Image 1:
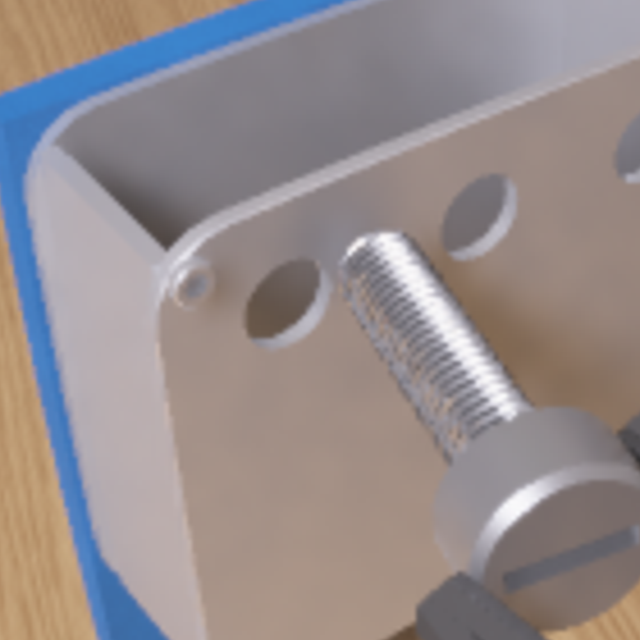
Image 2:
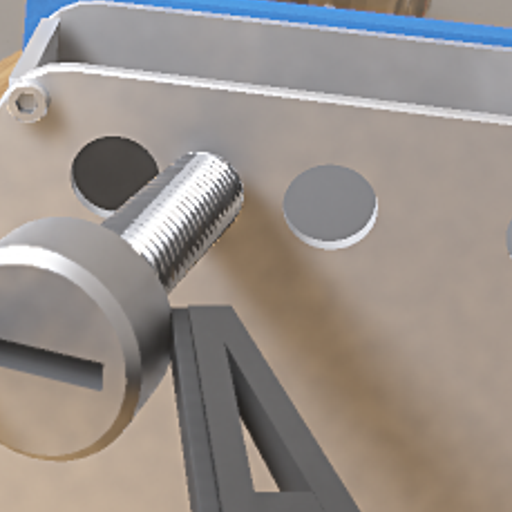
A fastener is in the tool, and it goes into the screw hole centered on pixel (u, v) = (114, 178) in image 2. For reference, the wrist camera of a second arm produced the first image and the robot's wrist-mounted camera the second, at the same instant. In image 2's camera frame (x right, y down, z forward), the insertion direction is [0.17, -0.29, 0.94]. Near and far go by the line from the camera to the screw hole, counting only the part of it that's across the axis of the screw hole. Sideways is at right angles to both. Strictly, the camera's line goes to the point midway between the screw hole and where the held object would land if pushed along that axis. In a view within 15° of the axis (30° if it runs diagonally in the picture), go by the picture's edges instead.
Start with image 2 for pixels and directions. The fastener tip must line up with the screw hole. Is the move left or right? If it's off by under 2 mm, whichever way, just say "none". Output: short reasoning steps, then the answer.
Tip at (204, 190), screw hole at (114, 178)
Gap along the axis ≈ 1.7 mm
Pushed straight in, it lands at (205, 185)
Its miss has a component of 90.3 px right
Scale that way ≈ 6.99 px/mm
Offset = 90.3 / 6.99 = 12.9 mm
Answer: Left
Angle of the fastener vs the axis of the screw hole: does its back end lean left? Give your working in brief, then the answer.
Tip at (204, 190)
50 mm back along its center line: (68, 322)
If it were straight, that would be at (188, 383)
The difference has a component of 128.7 px left
At about 9.51 px/mm, that's 128.7 / 9.51 = 13.5 mm
Its back end leans asin(13.5 / 50) = 16° that way, so its tip points right
Answer: Yes
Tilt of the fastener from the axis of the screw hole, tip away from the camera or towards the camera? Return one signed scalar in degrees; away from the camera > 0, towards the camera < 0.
4
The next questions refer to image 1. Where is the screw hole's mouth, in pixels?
(288, 304)
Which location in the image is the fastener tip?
(379, 267)
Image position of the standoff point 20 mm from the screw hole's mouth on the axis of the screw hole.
(378, 387)
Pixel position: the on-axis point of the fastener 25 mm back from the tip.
(449, 374)
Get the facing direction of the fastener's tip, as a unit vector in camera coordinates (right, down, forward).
[-0.46, -0.59, 0.66]
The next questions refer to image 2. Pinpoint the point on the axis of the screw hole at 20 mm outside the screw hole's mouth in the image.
(99, 238)
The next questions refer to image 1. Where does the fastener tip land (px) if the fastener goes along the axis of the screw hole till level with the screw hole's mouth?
(371, 261)
